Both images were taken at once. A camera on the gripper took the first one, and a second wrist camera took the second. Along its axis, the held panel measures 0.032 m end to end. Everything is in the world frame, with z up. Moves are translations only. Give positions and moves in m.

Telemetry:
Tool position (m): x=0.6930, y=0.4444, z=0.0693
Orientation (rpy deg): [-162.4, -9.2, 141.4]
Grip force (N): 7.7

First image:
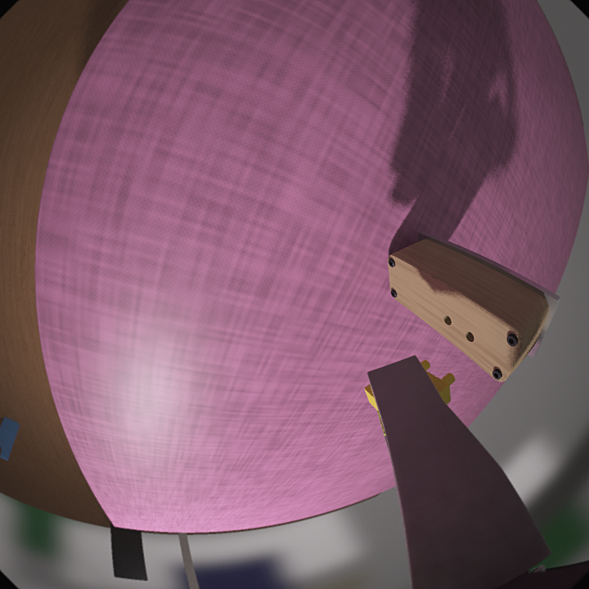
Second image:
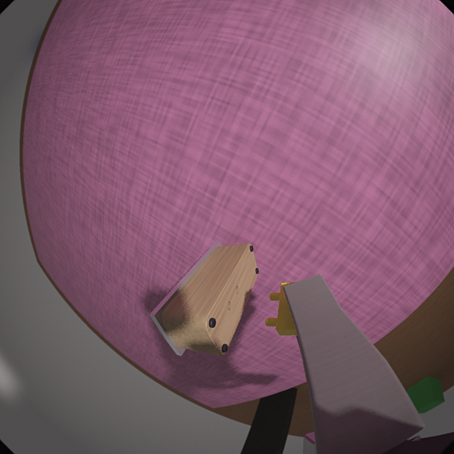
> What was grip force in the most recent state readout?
7.7 N

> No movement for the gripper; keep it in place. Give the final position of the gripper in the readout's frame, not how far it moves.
x=0.6930, y=0.4444, z=0.0693
